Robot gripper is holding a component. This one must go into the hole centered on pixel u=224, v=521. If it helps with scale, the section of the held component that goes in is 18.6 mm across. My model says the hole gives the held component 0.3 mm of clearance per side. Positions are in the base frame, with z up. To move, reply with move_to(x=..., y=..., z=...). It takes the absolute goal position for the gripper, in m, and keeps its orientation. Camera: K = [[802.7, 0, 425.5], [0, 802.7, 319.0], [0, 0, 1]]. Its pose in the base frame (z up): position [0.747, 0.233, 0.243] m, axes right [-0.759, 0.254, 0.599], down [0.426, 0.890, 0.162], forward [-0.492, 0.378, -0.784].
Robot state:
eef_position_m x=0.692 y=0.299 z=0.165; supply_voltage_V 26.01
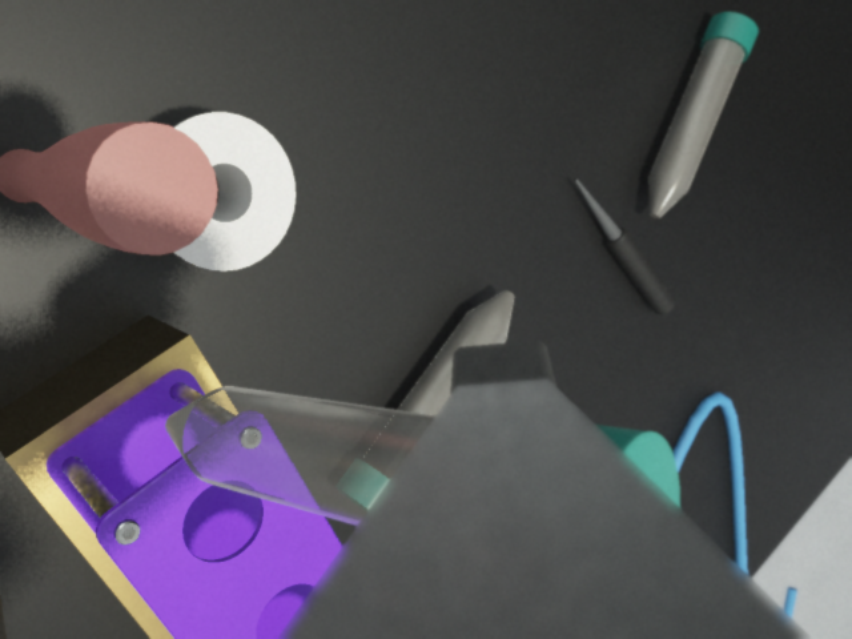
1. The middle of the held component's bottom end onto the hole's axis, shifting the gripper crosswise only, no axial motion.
move_to(x=0.689, y=0.329, z=0.165)
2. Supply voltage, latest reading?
26.01 V
